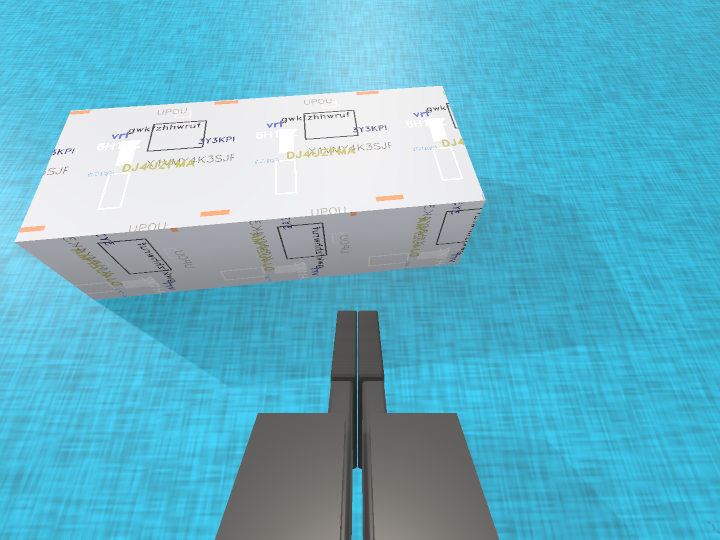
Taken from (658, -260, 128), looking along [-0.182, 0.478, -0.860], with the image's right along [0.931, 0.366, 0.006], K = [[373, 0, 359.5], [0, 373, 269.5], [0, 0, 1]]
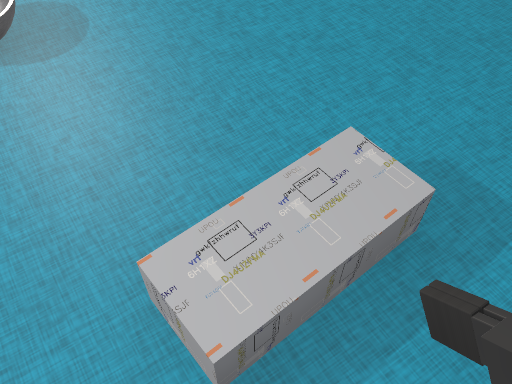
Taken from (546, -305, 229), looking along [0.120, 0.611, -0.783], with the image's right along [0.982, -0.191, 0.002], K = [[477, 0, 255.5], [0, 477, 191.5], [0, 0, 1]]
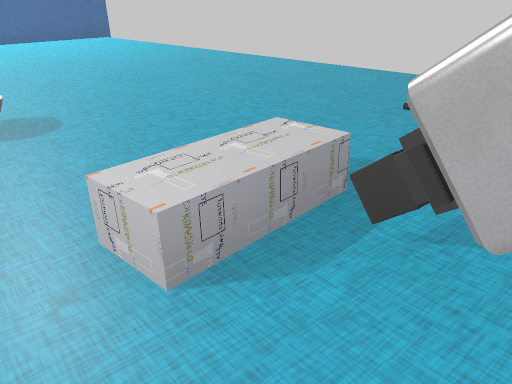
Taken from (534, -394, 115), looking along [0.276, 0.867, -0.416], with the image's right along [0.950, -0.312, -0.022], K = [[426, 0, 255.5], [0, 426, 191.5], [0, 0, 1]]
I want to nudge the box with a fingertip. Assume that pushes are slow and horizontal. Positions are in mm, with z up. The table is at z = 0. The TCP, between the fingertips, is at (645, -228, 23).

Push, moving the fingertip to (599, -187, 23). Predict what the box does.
It slides along with almost no turn.

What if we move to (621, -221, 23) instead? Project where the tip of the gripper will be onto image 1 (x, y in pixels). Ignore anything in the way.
(293, 304)

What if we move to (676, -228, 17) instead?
(457, 396)

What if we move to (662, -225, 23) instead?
(415, 361)

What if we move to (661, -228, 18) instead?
(409, 376)
